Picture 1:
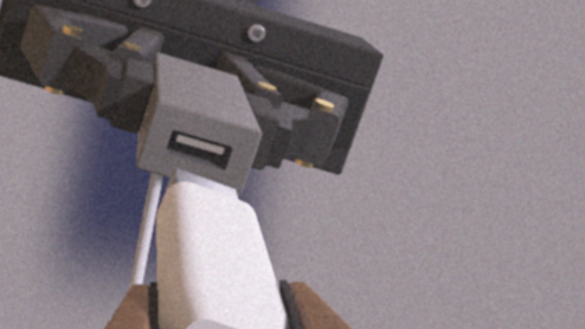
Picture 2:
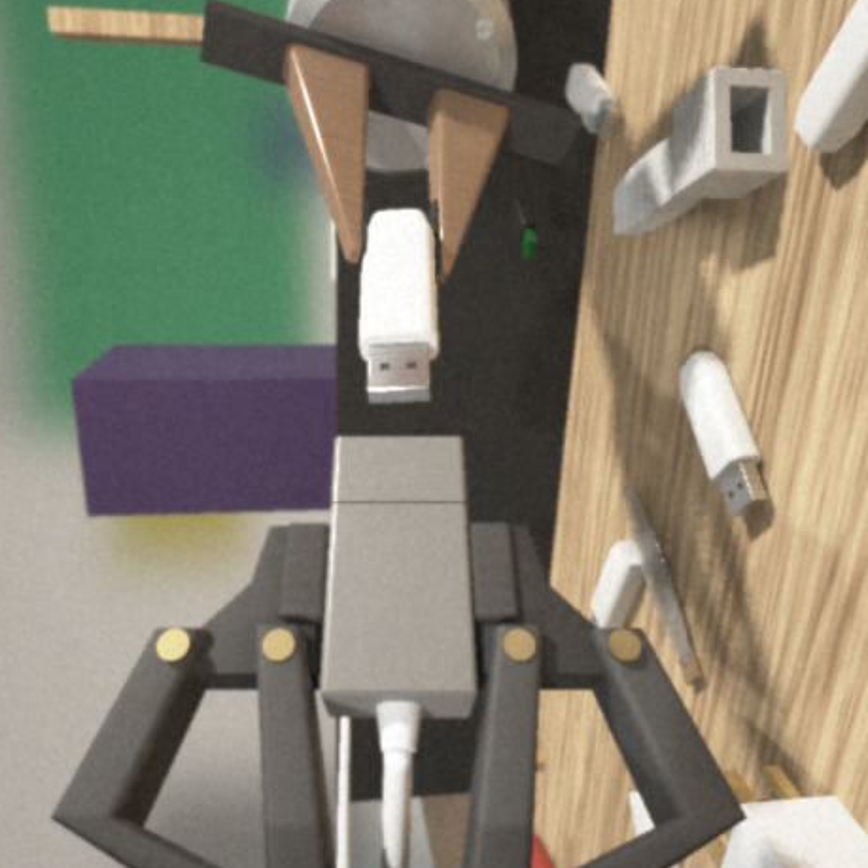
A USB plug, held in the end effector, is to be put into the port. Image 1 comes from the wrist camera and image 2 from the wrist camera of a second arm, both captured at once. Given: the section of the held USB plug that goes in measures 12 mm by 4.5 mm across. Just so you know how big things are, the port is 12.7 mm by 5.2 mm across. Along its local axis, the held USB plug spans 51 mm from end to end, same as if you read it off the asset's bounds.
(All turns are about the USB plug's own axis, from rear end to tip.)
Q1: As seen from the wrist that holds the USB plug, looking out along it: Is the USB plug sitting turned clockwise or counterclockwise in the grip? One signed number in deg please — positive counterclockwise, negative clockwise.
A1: -22
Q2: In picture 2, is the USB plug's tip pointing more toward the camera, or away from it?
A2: toward
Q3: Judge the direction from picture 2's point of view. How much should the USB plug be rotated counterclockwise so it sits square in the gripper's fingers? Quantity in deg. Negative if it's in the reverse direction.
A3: -22
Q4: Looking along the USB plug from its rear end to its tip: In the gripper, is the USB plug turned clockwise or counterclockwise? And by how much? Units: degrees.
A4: 22 deg clockwise
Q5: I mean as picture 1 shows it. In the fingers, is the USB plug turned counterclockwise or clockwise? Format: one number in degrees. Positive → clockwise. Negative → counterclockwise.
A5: 22
